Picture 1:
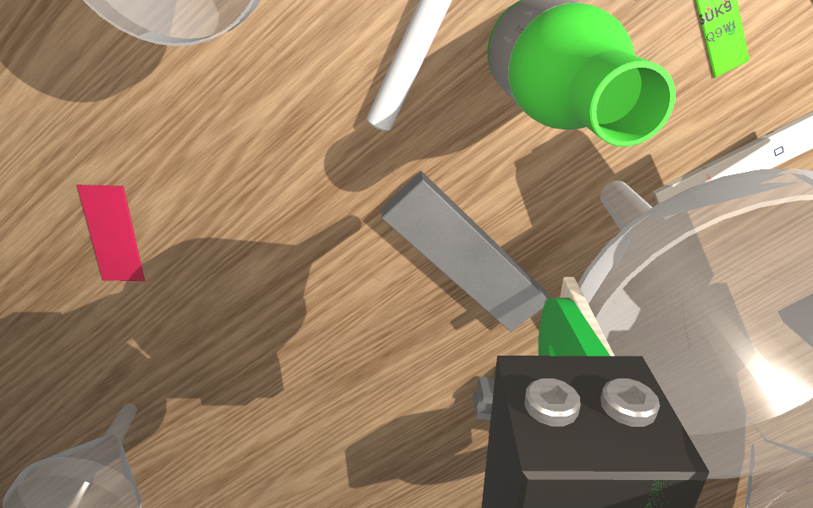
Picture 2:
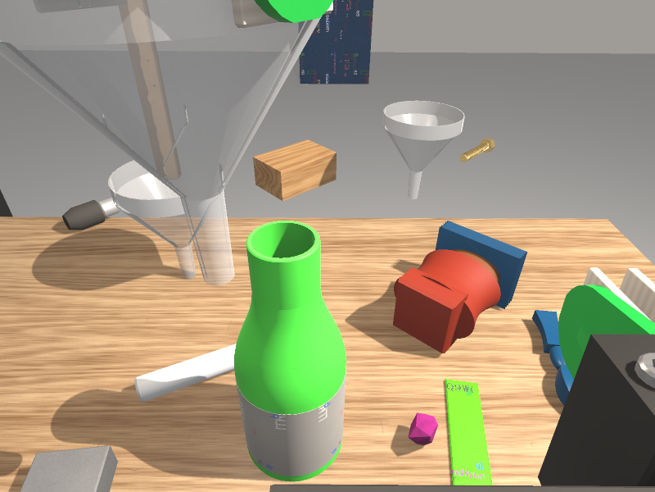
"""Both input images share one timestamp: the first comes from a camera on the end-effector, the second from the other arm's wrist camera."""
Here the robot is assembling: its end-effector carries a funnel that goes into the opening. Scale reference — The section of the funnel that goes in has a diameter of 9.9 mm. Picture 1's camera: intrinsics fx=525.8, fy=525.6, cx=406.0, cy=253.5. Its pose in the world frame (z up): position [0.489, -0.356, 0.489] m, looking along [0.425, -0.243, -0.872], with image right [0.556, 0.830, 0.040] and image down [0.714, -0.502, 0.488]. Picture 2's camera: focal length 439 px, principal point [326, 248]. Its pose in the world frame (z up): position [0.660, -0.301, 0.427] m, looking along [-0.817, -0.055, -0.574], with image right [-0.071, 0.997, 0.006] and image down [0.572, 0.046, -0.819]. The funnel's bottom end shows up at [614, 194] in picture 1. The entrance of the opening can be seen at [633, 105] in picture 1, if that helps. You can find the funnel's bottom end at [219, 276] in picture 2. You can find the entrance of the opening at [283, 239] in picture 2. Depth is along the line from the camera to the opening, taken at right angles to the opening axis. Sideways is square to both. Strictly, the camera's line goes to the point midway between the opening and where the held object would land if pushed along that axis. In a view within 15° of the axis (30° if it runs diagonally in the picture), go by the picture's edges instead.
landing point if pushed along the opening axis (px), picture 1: [613, 192]
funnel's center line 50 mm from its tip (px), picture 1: [700, 292]
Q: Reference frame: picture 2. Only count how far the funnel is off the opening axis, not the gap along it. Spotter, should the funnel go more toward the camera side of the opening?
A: No
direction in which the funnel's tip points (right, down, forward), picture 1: [0.01, -0.49, 0.87]
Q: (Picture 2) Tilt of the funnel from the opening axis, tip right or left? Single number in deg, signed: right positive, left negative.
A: 2
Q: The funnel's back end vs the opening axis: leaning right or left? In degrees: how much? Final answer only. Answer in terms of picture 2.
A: left, 2°
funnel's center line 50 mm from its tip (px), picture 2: [177, 75]
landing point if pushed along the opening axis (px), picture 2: [219, 279]
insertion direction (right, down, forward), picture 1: [-0.04, -0.49, 0.87]
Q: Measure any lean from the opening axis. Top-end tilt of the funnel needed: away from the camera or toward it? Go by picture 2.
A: The top end needs tilting 2° toward the camera.
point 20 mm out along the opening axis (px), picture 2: [279, 178]
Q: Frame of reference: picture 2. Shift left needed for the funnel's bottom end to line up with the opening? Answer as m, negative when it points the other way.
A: -0.0186
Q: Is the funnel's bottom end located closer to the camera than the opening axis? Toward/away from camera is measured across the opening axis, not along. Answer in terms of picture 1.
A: no
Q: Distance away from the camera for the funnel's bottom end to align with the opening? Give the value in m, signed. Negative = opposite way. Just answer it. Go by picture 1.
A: -0.0137
